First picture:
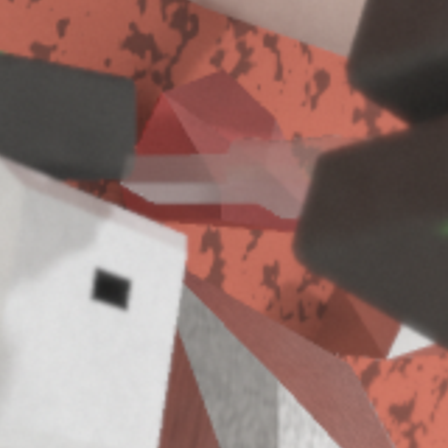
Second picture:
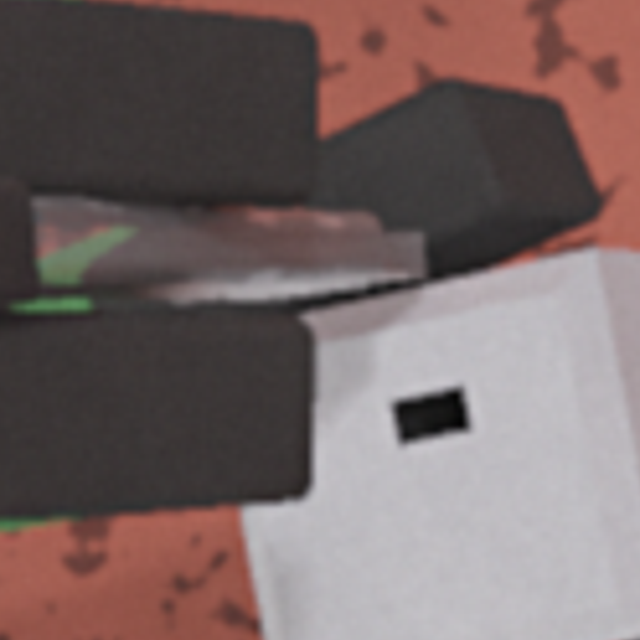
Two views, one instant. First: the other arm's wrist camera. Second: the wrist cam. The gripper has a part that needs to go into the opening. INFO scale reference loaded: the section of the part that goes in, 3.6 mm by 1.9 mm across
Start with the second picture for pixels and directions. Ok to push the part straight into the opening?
Not yet. Twist the part 5 degrees anticlockwise, as seen from its tail end. Move the part 0.0072 m toward the bottom of the picture and 0.0016 m toward the viewer. Then slide it straight in.
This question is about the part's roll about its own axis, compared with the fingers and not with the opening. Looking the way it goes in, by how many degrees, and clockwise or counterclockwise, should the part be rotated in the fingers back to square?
It should be rotated 8° clockwise back to square.
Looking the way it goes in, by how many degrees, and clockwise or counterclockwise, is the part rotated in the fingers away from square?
It's rotated 8° counterclockwise away from square.
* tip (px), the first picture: [139, 180]
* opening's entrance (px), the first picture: [111, 289]
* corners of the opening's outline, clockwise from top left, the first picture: [95, 266], [132, 279], [127, 312], [89, 299]
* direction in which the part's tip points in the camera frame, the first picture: [-0.85, -0.05, 0.53]
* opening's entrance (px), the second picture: [431, 415]
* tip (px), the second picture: [389, 258]
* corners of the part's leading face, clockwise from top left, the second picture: [351, 242], [423, 232], [428, 274], [355, 284]
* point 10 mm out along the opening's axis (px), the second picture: [347, 421]
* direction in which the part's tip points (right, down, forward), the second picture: [0.26, 0.00, 0.96]
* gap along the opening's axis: 0.0010 m
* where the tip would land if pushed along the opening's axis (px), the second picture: [397, 258]
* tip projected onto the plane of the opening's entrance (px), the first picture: [127, 180]
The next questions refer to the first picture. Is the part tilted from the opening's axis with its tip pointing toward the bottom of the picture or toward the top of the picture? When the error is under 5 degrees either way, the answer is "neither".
neither
